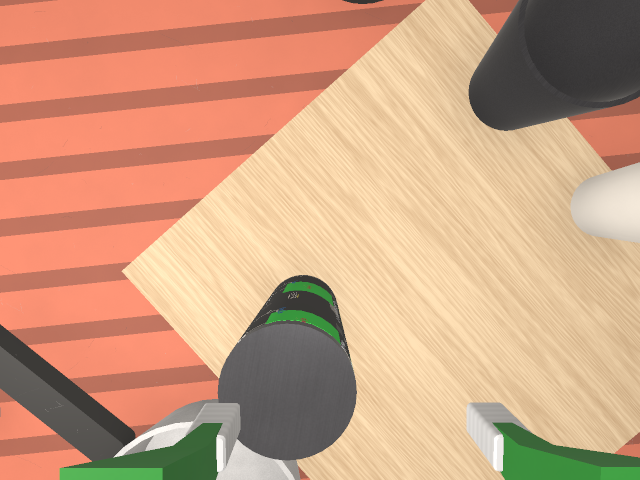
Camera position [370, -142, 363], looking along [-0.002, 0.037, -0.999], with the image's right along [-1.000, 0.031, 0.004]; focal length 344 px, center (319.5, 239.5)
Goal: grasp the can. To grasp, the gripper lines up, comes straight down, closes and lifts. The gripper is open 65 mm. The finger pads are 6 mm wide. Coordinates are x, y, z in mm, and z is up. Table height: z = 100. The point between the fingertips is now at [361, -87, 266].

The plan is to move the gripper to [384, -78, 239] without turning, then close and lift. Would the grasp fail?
Yes.
